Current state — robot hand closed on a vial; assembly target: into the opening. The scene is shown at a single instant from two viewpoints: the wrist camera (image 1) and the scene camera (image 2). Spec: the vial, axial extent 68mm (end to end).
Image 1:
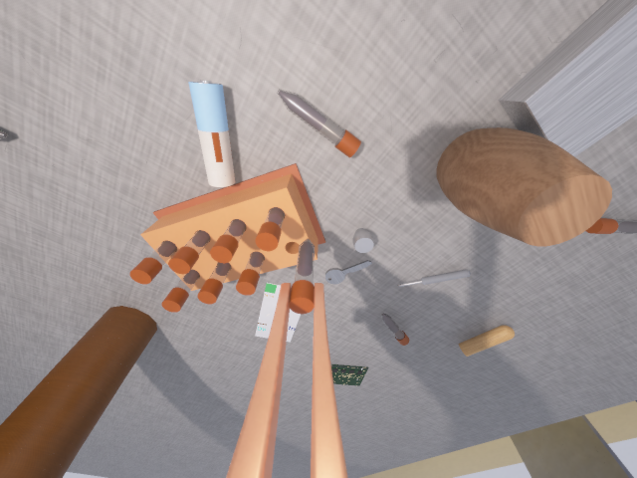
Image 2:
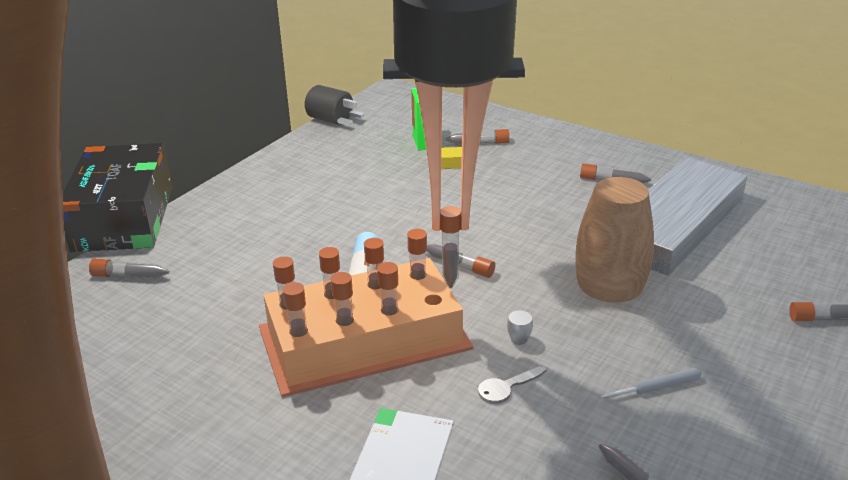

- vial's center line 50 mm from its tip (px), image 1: (303,283)
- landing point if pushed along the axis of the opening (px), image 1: (307,238)
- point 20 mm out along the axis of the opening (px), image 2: (432,278)

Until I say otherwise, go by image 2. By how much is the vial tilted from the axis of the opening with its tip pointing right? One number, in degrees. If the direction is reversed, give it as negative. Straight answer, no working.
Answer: 0
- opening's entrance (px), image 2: (433,299)
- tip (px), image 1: (307,240)

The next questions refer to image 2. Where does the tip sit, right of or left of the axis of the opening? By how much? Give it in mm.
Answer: right, 13.1 mm

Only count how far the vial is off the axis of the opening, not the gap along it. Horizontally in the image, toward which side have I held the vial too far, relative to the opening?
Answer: The right.
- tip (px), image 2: (450,288)
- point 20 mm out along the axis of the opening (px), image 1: (290,262)
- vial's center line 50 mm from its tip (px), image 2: (450,232)

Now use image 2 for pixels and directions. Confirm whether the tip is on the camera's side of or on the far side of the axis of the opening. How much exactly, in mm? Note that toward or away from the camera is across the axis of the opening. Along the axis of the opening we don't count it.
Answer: far side, 10.9 mm

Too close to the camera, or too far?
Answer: Too far.
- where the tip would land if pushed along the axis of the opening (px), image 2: (450,290)
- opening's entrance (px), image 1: (292,248)
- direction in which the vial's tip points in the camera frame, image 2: [0.02, 0.83, 0.55]

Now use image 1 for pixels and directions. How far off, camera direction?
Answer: 12.5 mm too close to the camera.

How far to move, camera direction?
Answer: 12.5 mm away from the camera.
